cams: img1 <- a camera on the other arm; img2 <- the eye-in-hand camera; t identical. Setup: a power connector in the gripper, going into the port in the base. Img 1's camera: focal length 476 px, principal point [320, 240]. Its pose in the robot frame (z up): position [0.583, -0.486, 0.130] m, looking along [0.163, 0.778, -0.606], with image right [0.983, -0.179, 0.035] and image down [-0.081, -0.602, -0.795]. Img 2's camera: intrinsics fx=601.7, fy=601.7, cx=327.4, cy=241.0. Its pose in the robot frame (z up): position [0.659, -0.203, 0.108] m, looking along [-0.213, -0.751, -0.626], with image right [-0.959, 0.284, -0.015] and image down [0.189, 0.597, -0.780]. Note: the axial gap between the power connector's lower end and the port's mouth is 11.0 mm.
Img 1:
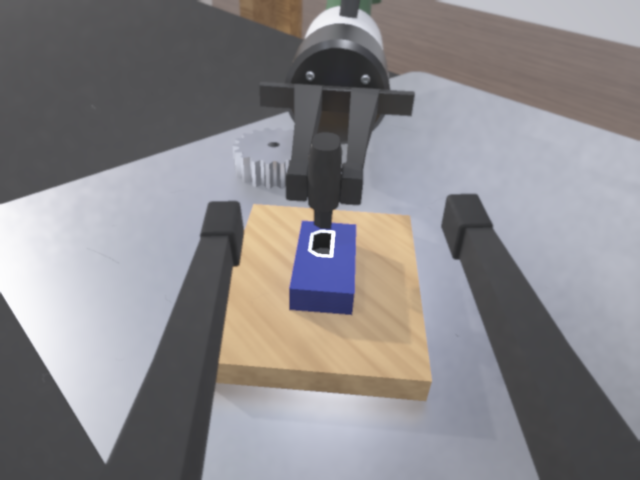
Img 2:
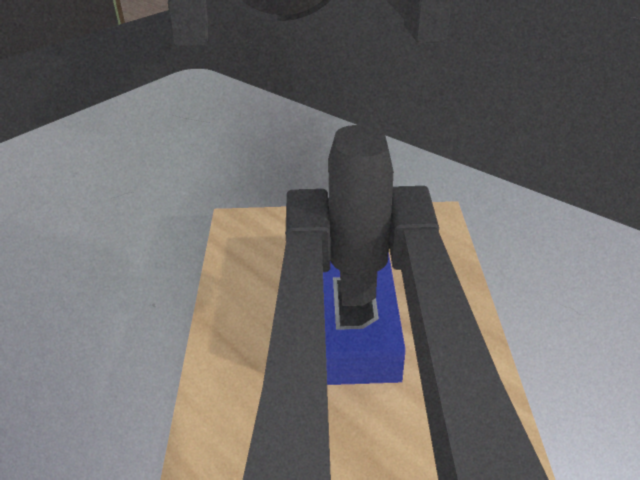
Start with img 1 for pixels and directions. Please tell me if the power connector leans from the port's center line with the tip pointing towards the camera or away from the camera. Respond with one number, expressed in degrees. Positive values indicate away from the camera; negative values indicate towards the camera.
3
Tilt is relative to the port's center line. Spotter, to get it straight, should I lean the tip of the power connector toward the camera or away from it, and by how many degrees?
Toward the camera, 3°
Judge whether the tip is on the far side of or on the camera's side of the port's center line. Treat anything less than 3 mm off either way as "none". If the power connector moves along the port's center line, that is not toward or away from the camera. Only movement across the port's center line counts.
far side
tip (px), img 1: [323, 217]
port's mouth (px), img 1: [321, 243]
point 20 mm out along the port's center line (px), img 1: [323, 207]
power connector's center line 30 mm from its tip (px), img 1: [325, 161]
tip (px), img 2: [357, 283]
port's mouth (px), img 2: [355, 301]
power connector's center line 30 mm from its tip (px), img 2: [359, 179]
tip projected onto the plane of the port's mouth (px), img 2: [356, 314]
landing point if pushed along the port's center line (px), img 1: [322, 236]
